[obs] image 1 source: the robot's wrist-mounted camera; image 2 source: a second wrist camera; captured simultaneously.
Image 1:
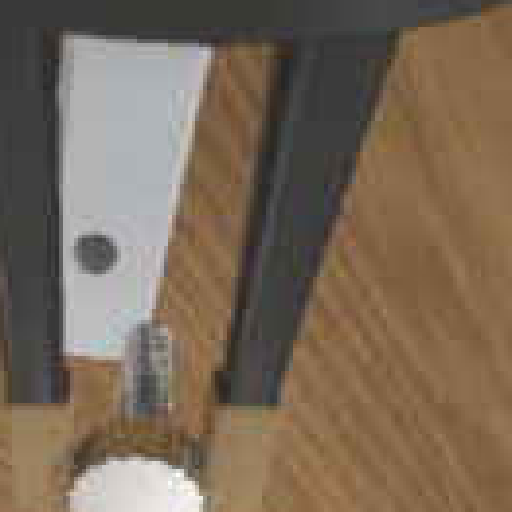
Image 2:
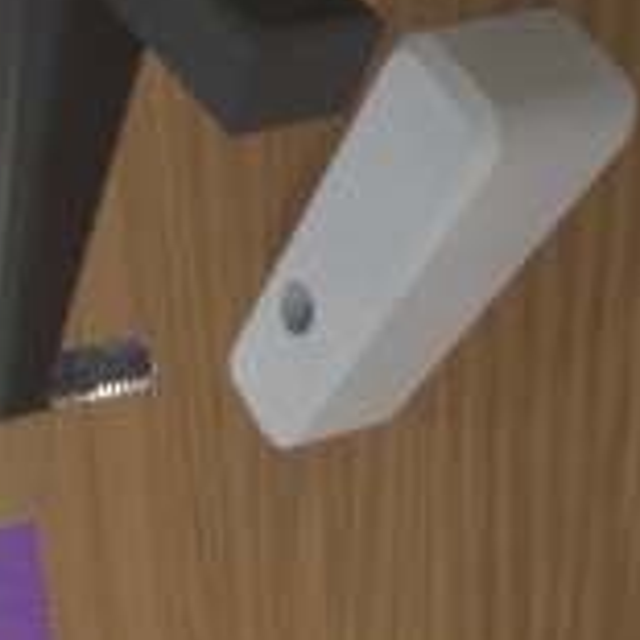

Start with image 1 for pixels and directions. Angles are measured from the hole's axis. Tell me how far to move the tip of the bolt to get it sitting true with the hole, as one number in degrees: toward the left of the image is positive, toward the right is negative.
3.6°
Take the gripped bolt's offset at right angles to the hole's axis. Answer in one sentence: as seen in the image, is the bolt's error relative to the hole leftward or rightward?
Its error is rightward.
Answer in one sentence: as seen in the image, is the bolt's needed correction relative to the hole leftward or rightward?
Its needed correction is leftward.
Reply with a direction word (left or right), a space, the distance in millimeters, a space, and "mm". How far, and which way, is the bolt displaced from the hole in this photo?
right 9.5 mm
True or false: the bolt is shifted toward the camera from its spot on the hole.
True
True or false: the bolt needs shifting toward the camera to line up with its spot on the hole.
False
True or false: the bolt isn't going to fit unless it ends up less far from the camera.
False
